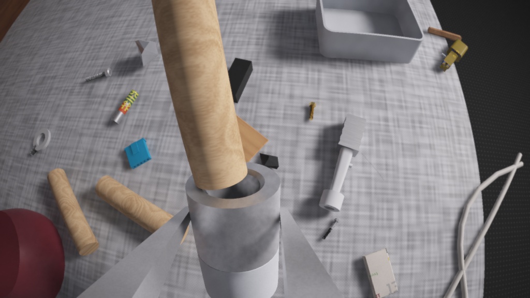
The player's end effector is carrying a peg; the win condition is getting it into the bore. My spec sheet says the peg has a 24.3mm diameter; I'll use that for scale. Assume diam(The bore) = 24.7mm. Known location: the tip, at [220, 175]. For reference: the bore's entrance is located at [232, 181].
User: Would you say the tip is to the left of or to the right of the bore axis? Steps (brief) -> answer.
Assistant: Tip at [220, 175], bore at [232, 181]
Gap along the axis ≈ 2.0 mm
Pushed straight in, it lands at [221, 179]
Its miss has a component of 11.1 px to the left
Scale that way ≈ 2.23 px/mm
Offset = 11.1 / 2.23 = 5.0 mm
So: Left

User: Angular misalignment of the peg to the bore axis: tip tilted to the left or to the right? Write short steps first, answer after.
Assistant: Tip at [220, 175]
50 mm back along its center line: [194, 63]
If it were straight, that would be at [213, 61]
The difference has a component of 18.9 px to the left
At about 2.53 px/mm, that's 18.9 / 2.53 = 7.5 mm
Its rear end leans asin(7.5 / 50) = 9° that way, so its tip points to the right
So: Right

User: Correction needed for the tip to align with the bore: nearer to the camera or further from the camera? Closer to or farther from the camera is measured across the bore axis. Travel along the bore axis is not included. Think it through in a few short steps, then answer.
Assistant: Tip at [220, 175], bore at [232, 181]
Gap along the axis ≈ 2.0 mm
Pushed straight in, it lands at [221, 179]
Its miss has a component of 2.6 px further from the camera
Scale that way ≈ 1.07 px/mm
Offset = 2.6 / 1.07 = 2.4 mm
So: Nearer
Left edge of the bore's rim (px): [204, 183]
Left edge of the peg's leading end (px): [194, 181]
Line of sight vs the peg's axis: 64 degrees
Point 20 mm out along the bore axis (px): [229, 139]
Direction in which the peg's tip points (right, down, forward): [0.16, 0.91, 0.38]
